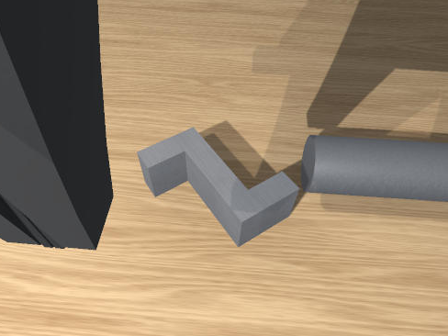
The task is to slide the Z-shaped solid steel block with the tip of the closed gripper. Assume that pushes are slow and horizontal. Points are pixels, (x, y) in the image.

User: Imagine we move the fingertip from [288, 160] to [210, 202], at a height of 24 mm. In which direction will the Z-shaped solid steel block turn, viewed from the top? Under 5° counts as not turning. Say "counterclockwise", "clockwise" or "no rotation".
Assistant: clockwise
